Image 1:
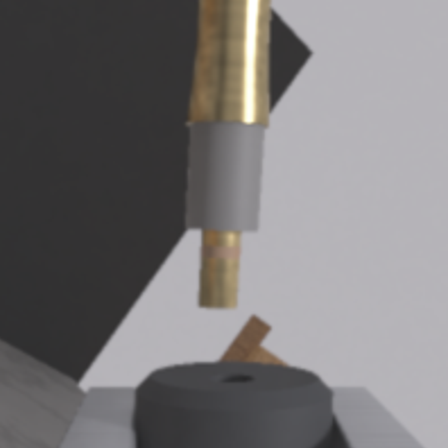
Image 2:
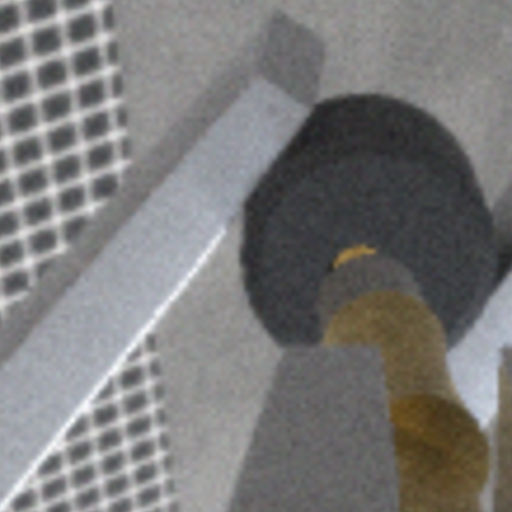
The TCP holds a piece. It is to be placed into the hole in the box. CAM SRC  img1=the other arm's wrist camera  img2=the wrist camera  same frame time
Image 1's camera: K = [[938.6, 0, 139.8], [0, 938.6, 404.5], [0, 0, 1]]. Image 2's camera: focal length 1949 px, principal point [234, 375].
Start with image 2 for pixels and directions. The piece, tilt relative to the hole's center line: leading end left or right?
Left

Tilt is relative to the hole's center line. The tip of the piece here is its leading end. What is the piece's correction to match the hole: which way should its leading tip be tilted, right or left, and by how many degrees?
Right, 3 degrees

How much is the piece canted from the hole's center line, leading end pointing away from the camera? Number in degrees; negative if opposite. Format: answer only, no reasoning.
-1

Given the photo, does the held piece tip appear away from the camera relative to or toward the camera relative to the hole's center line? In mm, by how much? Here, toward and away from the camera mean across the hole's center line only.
3 mm toward

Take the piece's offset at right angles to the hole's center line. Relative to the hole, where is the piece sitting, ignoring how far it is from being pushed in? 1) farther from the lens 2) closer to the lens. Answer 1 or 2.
2
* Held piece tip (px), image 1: [217, 307]
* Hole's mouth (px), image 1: [232, 378]
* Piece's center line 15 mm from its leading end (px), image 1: [225, 156]
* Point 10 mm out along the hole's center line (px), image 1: [233, 279]
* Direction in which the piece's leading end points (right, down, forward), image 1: [-0.04, 0.98, 0.19]
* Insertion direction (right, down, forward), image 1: [0.00, 0.98, 0.21]
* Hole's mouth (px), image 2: [353, 279]
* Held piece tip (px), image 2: [359, 272]
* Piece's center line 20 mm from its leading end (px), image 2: [386, 360]
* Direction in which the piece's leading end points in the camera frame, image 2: [-0.03, -0.34, 0.94]
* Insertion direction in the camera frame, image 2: [0.02, -0.34, 0.94]
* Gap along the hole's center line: 7 mm
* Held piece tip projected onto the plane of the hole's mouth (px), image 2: [355, 246]
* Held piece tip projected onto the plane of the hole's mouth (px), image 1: [216, 374]

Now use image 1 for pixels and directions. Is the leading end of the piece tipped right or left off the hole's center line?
Left

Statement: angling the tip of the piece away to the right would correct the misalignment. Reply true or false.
true

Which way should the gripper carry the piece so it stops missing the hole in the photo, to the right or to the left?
It should carry it to the right.

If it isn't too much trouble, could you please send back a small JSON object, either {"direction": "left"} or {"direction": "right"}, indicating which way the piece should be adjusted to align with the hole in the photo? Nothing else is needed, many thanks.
{"direction": "right"}
